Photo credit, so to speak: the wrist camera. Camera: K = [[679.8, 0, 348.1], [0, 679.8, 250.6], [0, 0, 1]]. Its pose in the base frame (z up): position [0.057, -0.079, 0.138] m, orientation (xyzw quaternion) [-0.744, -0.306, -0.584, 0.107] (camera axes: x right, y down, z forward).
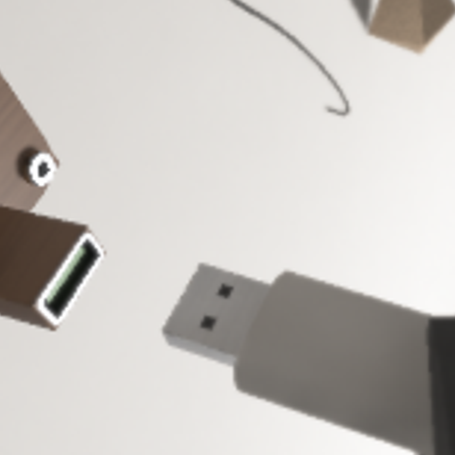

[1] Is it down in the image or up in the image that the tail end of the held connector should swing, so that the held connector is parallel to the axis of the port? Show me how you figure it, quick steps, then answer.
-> Tip at (183, 302)
30 mm back along its center line: (383, 367)
If it were straight, that would be at (383, 353)
The difference has a component of 13.8 px down in the image
At about 7.65 px/mm, that's 13.8 / 7.65 = 1.8 mm
Its tail end leans asin(1.8 / 30) = 3° that way, so its tip points up in the image
Answer: Up
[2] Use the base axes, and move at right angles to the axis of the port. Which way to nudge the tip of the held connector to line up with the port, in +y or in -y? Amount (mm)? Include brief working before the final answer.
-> Move down in the image ≈ 0.5 mm, along [0.42, -0.91, 0.00]
Move away from the camera ≈ -0.5 mm, along [0.91, 0.42, 0.00]
y: 0.5 × -0.91 + -0.5 × 0.42 = -0.7 mm
Answer: -y, 0.7 mm
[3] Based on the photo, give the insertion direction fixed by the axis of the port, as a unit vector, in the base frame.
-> [0.00, 0.00, -1.00]
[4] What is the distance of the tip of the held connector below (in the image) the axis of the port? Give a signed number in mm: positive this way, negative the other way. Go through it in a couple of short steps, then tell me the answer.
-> Tip at (183, 302), port at (72, 277)
Gap along the axis ≈ 19.0 mm
Pushed straight in, it lands at (75, 275)
Its miss has a component of 3.5 px up in the image
Scale that way ≈ 6.7 px/mm
Offset = 3.5 / 6.7 = 0.5 mm
Answer: -0.5
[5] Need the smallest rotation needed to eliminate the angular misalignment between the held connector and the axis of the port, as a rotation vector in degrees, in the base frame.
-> [-1, -7, 0]
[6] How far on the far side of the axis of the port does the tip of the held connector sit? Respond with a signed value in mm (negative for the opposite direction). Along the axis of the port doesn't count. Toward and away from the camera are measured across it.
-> 0.5
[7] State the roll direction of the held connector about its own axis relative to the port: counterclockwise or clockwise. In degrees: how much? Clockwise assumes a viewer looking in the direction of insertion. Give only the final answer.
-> 0°
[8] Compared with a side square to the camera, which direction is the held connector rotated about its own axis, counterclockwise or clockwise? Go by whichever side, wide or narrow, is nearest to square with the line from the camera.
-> Clockwise
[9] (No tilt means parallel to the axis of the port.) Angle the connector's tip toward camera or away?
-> away
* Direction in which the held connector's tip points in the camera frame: [-0.94, -0.27, 0.20]
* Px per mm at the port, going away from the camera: 4.4
